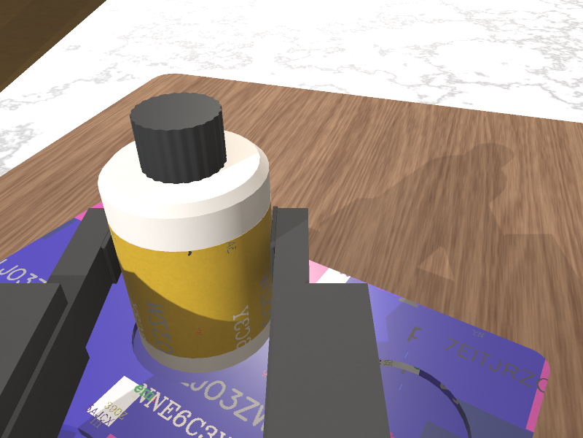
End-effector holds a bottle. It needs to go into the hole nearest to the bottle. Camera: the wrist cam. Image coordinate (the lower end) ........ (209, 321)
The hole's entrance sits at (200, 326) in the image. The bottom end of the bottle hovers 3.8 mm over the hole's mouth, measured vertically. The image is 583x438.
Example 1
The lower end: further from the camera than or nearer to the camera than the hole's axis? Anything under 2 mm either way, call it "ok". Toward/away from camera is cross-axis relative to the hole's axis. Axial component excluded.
nearer
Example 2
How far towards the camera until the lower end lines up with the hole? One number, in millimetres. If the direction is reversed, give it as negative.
-2.5
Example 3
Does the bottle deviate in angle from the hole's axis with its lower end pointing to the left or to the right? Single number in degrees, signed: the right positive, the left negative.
0
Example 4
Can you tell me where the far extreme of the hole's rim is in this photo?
(194, 282)
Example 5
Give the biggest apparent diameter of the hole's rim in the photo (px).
137 px
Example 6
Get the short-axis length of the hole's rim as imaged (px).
99 px
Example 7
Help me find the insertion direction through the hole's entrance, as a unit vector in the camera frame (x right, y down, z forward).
[0.00, 0.81, 0.58]
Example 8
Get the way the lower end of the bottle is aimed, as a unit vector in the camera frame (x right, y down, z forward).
[0.00, 0.81, 0.59]
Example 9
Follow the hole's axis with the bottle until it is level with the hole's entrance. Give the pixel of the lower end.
(211, 330)
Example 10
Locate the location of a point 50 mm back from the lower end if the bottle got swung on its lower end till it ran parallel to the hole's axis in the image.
(185, 164)
